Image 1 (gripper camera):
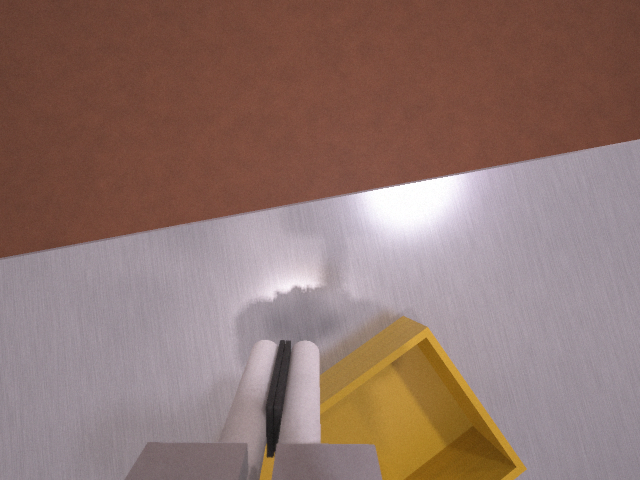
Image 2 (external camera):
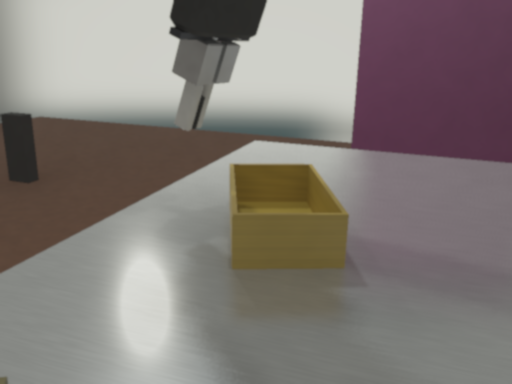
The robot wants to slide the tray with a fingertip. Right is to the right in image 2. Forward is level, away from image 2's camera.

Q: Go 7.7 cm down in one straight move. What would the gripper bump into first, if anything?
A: Nothing
